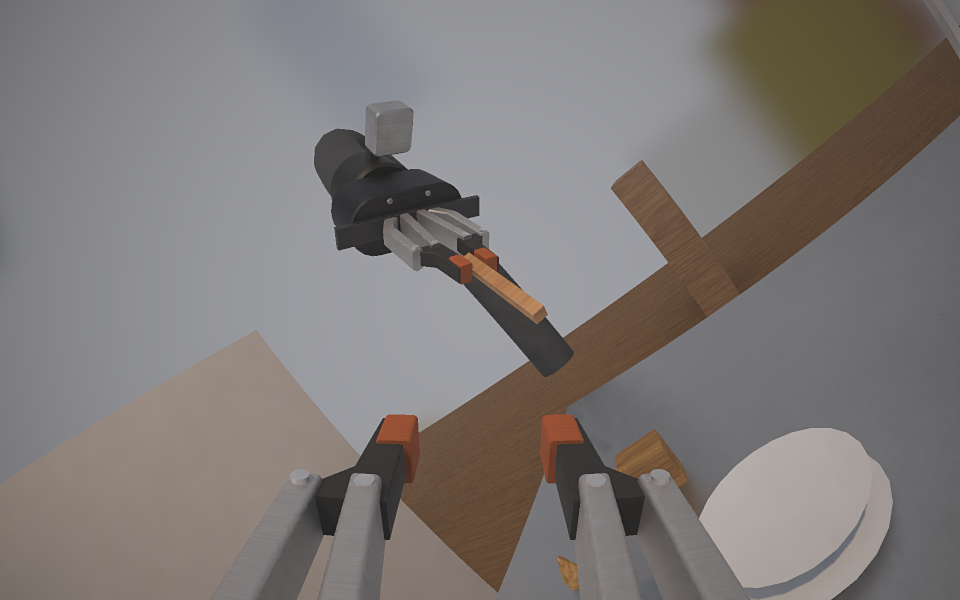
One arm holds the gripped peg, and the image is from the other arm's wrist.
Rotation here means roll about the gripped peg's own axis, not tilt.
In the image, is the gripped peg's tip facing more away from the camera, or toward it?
Toward
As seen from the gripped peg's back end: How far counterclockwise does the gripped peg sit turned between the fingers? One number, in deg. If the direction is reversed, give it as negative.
-27
